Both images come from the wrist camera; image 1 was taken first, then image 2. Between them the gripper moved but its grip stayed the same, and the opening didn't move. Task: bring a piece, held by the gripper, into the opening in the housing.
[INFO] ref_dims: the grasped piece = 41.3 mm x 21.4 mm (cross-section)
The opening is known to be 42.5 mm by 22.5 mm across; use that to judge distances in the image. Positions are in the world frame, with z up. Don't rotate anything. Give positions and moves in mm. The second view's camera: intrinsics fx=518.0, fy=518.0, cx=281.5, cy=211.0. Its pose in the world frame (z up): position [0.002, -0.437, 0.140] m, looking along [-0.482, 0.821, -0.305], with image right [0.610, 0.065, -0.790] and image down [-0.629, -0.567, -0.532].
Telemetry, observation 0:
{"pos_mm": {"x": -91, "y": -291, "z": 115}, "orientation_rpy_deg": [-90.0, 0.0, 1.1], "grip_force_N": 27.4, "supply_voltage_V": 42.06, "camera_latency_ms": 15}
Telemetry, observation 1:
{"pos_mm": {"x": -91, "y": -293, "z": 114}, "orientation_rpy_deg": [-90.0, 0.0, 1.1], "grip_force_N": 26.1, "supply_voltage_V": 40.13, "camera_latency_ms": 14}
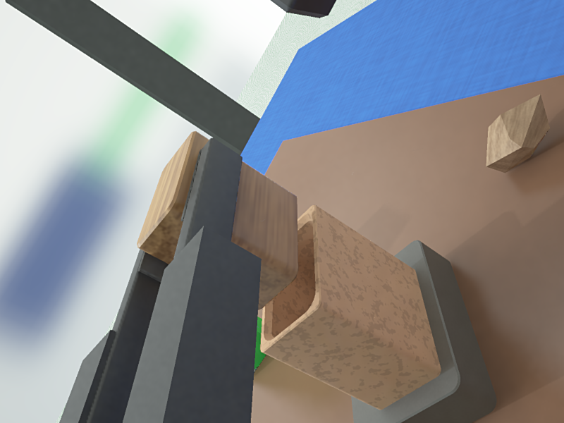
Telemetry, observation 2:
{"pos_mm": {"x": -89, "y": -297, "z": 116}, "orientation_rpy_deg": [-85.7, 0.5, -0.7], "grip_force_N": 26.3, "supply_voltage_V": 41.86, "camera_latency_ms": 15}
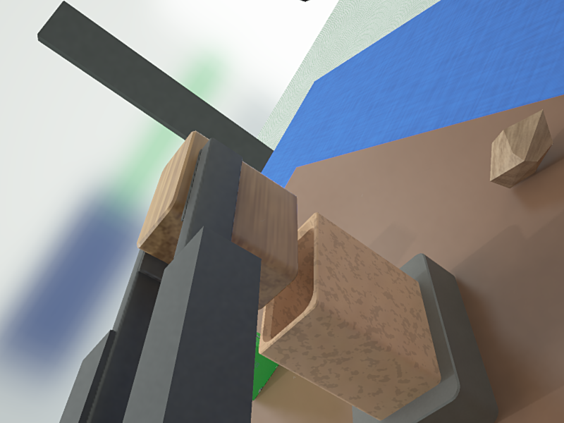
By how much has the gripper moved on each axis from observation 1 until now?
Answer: {"x": 2, "y": -4, "z": 2}

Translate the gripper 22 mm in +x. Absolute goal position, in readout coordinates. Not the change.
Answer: {"x": -67, "y": -297, "z": 116}
